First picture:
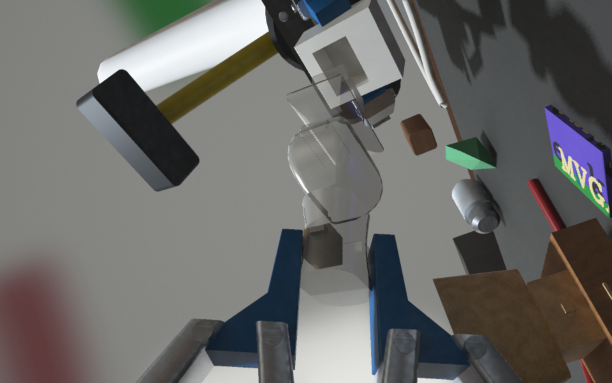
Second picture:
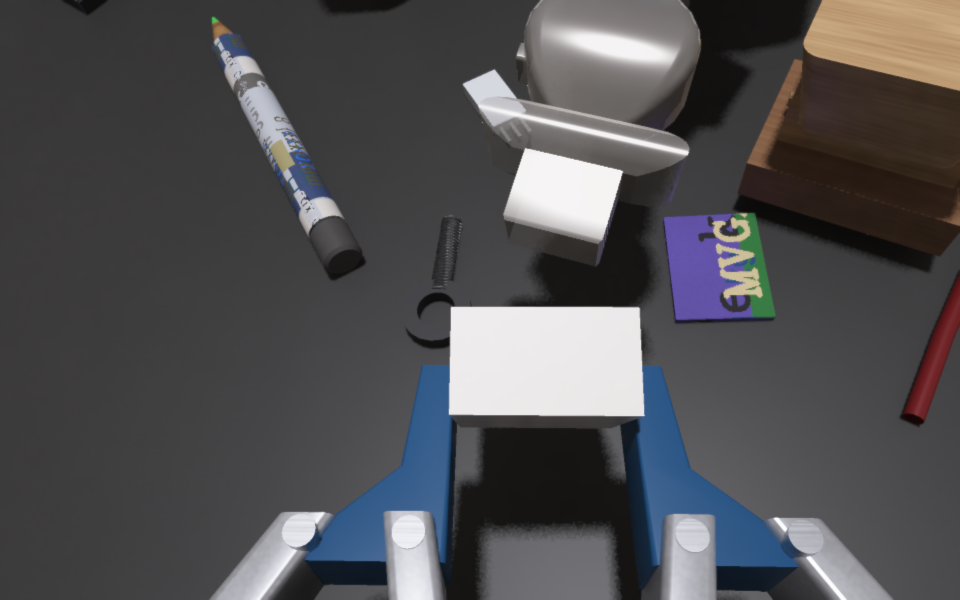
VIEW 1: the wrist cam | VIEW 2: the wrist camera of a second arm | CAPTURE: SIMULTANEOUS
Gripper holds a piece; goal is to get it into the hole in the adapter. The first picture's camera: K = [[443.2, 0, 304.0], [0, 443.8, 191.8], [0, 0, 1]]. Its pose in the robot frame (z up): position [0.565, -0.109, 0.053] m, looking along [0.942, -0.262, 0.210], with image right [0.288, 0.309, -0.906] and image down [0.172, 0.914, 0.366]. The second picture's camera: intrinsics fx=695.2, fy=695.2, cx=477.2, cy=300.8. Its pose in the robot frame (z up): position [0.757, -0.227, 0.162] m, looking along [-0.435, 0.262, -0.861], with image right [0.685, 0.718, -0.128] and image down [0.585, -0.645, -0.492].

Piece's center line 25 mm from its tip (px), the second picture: (590, 118)
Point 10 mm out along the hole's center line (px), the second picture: (542, 266)
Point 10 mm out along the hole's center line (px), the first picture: (336, 79)
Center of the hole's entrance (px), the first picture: (341, 67)
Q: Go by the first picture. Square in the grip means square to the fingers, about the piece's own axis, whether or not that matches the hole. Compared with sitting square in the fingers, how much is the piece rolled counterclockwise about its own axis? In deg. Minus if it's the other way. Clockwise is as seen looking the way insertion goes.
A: 29
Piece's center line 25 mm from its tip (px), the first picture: (337, 140)
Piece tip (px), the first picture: (338, 87)
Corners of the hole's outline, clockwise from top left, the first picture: (311, 53), (345, 35), (369, 81), (337, 96)
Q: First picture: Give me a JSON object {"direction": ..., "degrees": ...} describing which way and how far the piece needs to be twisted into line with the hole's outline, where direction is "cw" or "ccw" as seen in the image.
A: {"direction": "ccw", "degrees": 6}
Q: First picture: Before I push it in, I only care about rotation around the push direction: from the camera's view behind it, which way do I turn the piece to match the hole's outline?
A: Counterclockwise
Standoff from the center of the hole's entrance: 1.42 cm
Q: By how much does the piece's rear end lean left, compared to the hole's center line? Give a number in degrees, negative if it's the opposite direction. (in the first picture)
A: -13
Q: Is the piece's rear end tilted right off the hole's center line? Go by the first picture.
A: Yes
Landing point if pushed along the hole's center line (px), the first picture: (344, 70)
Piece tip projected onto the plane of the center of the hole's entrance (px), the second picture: (552, 324)
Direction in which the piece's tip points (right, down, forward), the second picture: [-0.31, 0.92, -0.22]
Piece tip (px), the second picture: (551, 243)
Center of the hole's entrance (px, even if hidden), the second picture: (543, 323)
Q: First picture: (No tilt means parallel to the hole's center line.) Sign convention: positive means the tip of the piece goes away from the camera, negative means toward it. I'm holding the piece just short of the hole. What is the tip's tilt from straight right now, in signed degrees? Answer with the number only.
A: -11
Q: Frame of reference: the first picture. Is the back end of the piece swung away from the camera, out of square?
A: Yes
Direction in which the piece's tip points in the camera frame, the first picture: [0.05, -0.81, 0.59]
